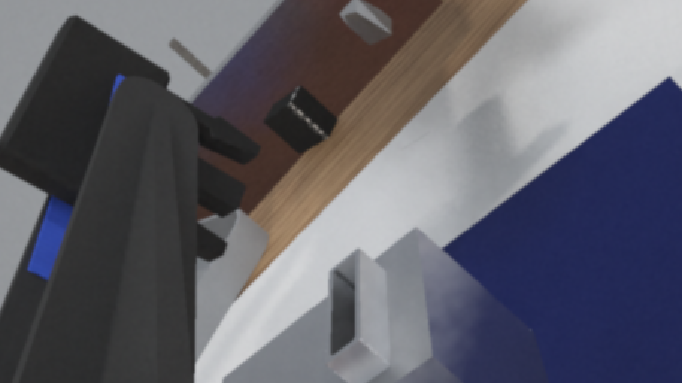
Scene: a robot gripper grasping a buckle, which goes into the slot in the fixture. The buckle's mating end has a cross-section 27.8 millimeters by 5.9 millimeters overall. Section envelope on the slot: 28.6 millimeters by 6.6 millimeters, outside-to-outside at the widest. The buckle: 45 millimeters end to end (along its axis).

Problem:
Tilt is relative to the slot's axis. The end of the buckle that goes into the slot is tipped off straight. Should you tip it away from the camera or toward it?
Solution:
toward

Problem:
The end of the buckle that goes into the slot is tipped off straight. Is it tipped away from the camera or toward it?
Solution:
away

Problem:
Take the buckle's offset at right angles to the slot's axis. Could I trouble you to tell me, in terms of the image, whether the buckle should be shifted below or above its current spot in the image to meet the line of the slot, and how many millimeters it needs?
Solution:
Below, 1.1 mm

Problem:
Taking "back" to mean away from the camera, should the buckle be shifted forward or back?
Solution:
back

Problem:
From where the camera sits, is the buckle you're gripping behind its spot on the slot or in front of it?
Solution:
In front

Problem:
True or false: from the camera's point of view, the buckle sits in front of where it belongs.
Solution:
True

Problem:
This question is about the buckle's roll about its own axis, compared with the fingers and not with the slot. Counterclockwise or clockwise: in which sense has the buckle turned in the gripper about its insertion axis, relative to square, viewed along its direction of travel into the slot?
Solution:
Clockwise

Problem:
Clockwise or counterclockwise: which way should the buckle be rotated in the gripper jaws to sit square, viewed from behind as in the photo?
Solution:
Counterclockwise

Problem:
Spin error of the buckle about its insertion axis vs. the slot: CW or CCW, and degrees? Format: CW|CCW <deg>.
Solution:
CW 29

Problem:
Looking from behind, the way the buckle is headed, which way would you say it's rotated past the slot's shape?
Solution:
Clockwise.

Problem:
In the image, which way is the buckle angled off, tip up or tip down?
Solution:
Tip up
